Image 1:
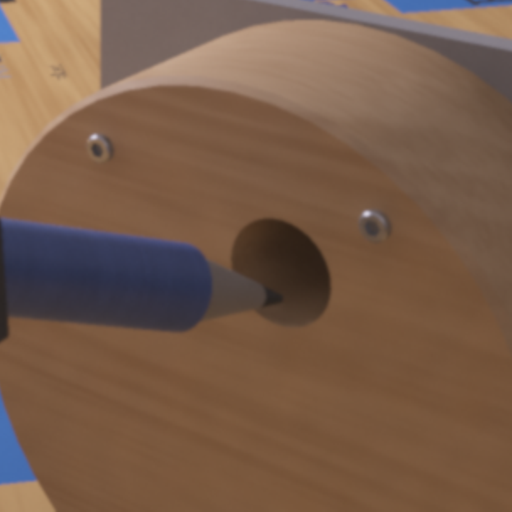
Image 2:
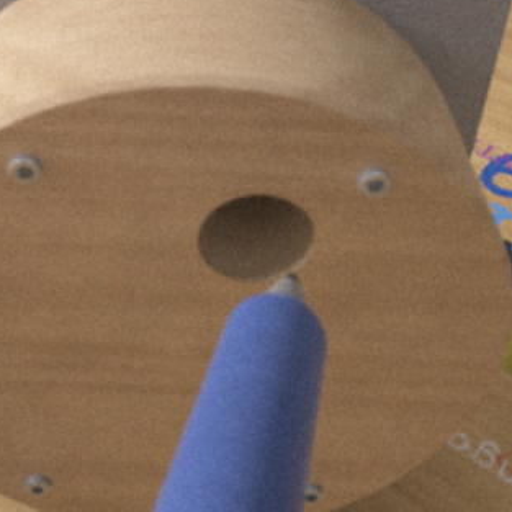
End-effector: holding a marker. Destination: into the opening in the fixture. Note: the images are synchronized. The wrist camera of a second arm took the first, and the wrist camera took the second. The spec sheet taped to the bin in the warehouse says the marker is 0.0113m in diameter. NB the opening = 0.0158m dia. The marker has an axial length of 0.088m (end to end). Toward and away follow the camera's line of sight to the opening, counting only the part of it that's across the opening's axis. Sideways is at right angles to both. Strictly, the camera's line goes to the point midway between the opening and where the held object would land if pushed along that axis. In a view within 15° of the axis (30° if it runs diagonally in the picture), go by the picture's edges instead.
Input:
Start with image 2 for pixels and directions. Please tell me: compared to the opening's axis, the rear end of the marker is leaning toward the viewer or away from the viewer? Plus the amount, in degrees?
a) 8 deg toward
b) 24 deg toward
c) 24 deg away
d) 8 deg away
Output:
b
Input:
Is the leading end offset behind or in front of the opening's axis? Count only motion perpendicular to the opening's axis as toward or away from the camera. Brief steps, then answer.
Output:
Image 2: leading end at (292, 276), opening at (256, 240)
Image 1: leading end at (280, 298), opening at (280, 273)
Let g be the gap along the axis, d the offset away from image 2's camera, and s the offset to the right in image 2
s ≈ 4.0 mm
In image 2 it looks 5.0 mm out along the axis: 0.69 g + 0.73 d - 0.02 s = 5.0
In image 1 it looks 2.8 mm across the axis (down is positive): 0.85 d + 0.53 s = 2.8
Solving: g = 6.5 mm, d = 0.8 mm
So: behind
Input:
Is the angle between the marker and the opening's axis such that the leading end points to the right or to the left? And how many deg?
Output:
right, 10 deg
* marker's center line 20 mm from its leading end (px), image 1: (170, 286)
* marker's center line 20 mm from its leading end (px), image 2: (273, 349)
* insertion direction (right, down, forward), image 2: [0.00, -0.52, 0.85]
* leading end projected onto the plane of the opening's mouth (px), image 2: (287, 241)
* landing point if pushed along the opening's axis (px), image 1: (306, 281)
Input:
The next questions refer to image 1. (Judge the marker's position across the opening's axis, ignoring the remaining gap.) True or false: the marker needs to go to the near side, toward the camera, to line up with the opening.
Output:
False
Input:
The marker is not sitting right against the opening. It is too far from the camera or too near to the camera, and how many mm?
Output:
Too near to the camera, by 2.9 mm.
